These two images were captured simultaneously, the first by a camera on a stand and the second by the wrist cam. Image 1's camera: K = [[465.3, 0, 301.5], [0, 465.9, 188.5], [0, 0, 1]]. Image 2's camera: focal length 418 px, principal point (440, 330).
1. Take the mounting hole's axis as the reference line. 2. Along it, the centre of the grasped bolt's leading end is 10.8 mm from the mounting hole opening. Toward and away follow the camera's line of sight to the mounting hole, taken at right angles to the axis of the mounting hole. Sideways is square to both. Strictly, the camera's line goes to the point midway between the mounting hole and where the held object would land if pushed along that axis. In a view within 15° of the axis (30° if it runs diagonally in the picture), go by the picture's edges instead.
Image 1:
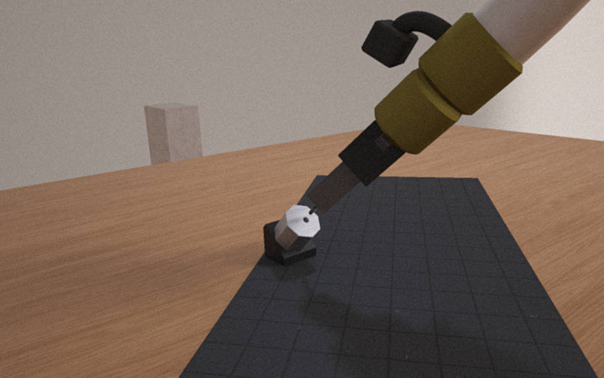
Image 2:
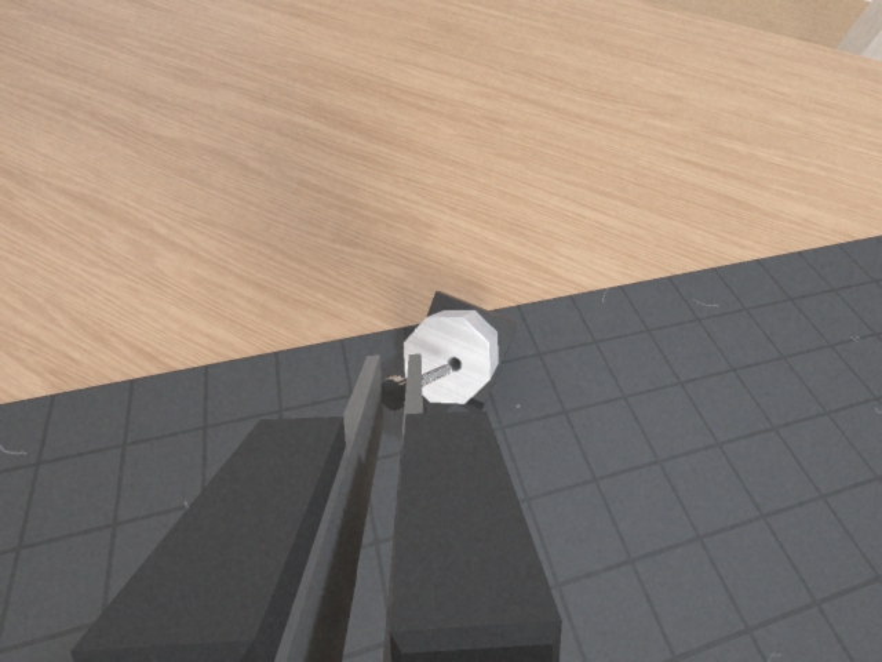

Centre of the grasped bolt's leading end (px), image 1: (310, 213)
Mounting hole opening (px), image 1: (306, 219)
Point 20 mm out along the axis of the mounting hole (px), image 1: (315, 208)
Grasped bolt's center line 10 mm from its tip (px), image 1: (313, 209)
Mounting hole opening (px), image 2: (453, 364)
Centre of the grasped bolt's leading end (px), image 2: (447, 369)
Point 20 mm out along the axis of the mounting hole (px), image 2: (441, 377)
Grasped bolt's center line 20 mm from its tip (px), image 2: (415, 383)
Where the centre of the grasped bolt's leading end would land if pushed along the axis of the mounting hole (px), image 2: (453, 362)
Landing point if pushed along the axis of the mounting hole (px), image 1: (305, 219)

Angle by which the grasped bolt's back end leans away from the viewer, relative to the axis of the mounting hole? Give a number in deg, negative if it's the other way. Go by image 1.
-17

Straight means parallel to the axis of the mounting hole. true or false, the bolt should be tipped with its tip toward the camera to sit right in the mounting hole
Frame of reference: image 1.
true
